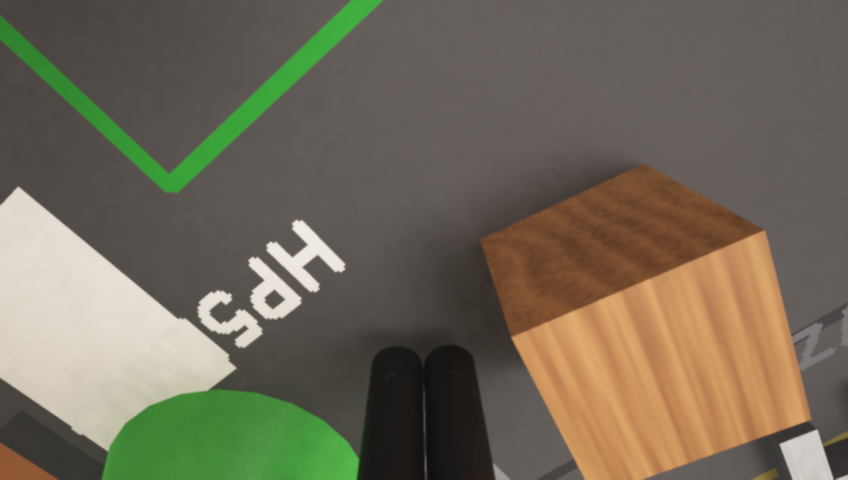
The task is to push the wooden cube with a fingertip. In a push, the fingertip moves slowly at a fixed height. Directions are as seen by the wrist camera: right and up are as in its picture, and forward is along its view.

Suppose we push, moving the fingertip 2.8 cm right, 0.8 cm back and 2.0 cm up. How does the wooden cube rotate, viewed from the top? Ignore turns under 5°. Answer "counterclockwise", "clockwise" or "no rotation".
clockwise

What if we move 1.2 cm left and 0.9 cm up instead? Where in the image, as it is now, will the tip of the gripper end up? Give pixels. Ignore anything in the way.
[368, 332]

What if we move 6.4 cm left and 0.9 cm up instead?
[116, 333]
